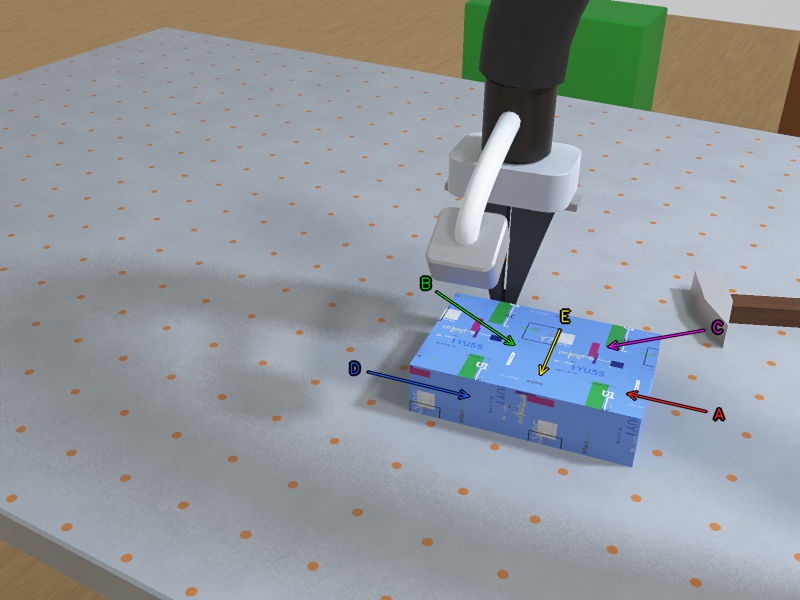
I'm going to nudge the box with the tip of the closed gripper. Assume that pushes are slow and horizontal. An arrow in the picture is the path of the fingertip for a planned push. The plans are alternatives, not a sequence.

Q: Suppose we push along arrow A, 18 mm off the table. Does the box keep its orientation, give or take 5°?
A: Yes

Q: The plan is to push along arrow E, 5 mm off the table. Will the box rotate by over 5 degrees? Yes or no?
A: No
